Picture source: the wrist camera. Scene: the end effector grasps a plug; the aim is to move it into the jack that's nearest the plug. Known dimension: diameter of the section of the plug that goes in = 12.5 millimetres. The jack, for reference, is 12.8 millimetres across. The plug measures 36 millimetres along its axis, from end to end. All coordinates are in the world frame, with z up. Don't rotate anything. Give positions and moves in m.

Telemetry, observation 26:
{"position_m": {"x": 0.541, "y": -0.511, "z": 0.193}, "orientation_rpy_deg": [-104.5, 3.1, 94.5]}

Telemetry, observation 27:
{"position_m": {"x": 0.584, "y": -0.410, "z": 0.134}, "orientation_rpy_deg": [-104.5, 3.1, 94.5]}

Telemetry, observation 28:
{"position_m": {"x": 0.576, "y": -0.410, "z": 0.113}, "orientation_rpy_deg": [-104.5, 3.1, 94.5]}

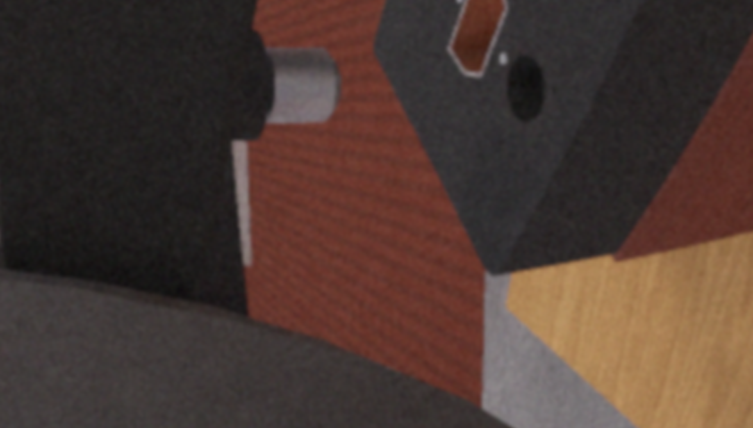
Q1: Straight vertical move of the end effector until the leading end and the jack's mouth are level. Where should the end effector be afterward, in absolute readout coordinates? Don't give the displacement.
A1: {"x": 0.576, "y": -0.410, "z": 0.075}
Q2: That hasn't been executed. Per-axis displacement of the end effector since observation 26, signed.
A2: {"x": 0.035, "y": 0.101, "z": -0.080}
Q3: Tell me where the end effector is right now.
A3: {"x": 0.576, "y": -0.410, "z": 0.113}
